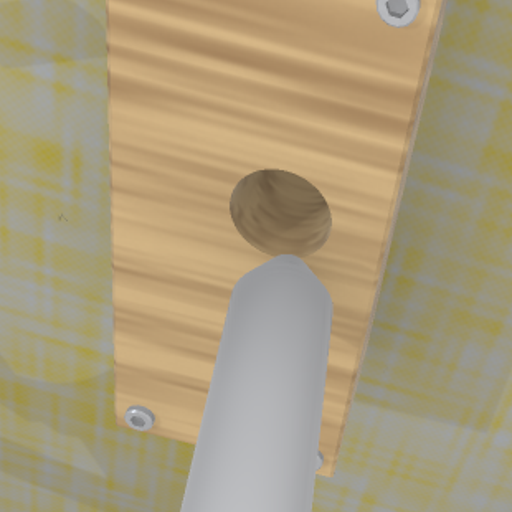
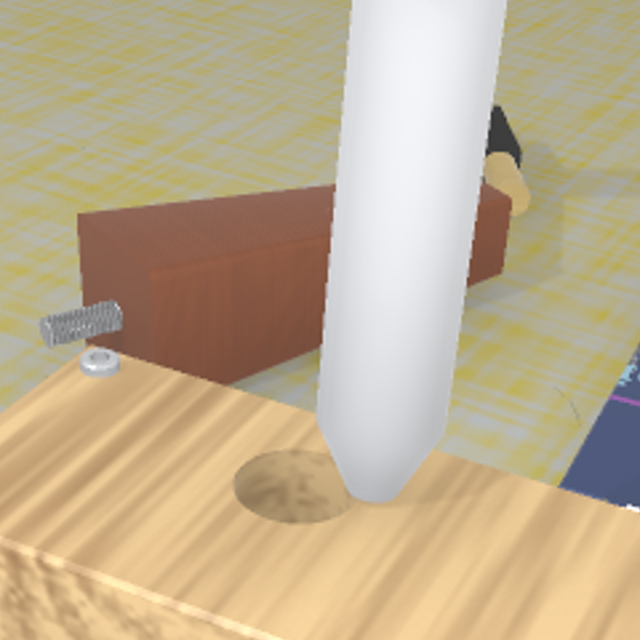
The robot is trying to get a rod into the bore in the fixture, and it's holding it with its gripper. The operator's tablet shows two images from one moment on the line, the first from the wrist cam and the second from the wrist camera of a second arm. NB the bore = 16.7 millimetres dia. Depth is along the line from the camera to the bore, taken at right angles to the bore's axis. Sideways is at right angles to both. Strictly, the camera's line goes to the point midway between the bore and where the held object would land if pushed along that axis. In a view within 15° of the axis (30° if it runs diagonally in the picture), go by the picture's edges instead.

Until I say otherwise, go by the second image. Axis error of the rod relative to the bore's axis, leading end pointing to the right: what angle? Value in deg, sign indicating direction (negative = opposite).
-2
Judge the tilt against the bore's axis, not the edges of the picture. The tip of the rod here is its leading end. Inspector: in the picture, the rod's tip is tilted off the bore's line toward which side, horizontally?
Left
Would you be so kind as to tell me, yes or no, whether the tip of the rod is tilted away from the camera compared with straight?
No
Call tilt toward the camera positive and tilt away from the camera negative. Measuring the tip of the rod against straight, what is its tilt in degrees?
+7°
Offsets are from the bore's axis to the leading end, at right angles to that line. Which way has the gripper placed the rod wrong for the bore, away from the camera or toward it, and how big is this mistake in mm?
Toward the camera, 1.5 mm.
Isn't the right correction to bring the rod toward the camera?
No
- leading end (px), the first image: (288, 270)
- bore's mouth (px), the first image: (280, 215)
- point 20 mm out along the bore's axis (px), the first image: (248, 290)
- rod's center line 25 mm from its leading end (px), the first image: (271, 370)
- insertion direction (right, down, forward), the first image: [0.13, -0.69, 0.71]
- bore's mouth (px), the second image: (297, 485)
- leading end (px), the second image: (372, 490)
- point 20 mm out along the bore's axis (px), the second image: (302, 350)
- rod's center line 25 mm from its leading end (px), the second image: (393, 306)
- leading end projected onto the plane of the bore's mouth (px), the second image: (372, 496)
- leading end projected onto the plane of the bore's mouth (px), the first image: (289, 266)
